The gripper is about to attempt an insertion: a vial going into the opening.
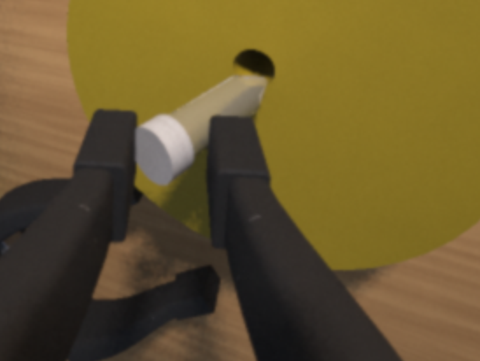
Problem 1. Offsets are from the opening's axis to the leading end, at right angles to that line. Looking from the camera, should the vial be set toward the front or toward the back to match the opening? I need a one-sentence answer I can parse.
It should be set toward the front.
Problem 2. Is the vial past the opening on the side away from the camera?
Yes
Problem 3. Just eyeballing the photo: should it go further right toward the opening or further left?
It should go further left.
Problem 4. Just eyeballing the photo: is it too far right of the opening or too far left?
It's too far right.
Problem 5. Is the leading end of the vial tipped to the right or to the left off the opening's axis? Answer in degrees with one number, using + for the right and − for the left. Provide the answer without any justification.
20.7
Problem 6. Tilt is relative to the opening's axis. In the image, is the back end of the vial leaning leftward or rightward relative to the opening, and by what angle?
Leftward, 20.7°
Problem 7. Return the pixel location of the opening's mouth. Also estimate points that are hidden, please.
(253, 68)
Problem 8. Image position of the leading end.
(262, 81)
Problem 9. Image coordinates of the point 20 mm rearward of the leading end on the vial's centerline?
(219, 110)
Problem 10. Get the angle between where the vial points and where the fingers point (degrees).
43.1°
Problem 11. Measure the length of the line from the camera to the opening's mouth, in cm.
13.3 cm
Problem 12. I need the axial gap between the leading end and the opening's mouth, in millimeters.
1.6 mm
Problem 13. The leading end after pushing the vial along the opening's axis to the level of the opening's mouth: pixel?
(263, 78)
